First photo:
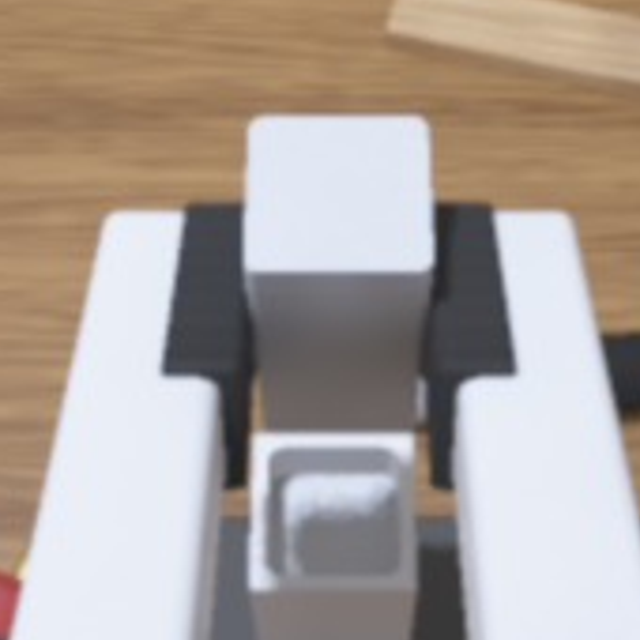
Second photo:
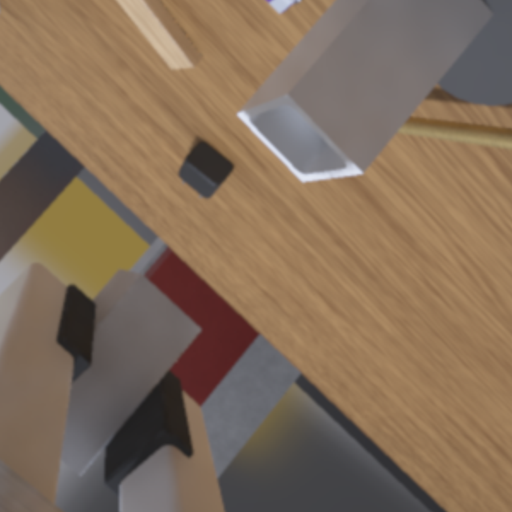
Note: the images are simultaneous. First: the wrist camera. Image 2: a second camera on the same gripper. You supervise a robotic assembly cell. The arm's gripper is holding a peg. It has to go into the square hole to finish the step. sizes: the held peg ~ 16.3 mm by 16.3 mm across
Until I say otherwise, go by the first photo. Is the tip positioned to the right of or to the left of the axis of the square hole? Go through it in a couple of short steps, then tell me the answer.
Tip at x=339, y=364, square hole at x=333, y=509
Gap along the axis ≈ 43.2 mm
Pushed straight in, it lands at x=339, y=509
Its miss has a component of 5.9 px to the right
Scale that way ≈ 7.49 px/mm
Offset = 5.9 / 7.49 = 0.8 mm
=> Right

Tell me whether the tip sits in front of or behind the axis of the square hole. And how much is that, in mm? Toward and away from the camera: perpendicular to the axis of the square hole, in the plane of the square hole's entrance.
0.0 mm

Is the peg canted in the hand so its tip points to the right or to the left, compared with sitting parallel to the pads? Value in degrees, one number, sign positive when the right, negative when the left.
0
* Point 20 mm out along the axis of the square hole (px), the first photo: x=332, y=450
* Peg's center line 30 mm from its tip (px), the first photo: x=338, y=218
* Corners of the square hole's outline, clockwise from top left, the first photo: x=267, y=446, x=399, y=446, x=402, y=575, x=264, y=575
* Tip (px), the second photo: x=158, y=298
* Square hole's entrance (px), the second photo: x=295, y=141
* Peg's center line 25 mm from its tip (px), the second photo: x=75, y=397
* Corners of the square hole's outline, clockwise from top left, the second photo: x=246, y=118, x=288, y=103, x=350, y=167, x=301, y=175
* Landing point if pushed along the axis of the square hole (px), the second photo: x=293, y=139
